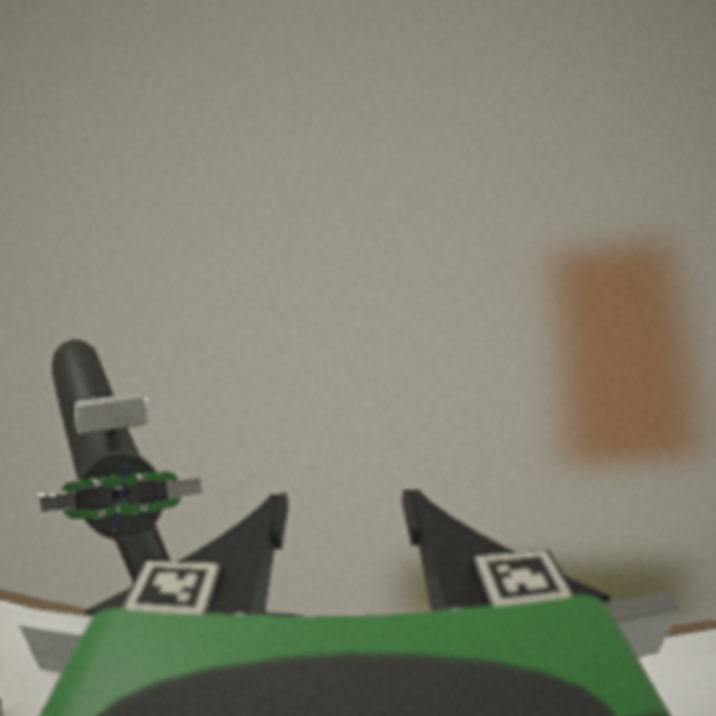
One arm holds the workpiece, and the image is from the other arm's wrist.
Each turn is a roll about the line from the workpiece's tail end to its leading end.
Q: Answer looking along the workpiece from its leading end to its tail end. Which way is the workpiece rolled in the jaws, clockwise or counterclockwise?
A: Clockwise
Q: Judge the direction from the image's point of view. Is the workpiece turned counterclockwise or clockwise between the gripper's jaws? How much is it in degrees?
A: 20° clockwise
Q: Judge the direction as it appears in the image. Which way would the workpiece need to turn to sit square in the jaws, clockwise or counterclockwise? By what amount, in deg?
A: 20° counterclockwise
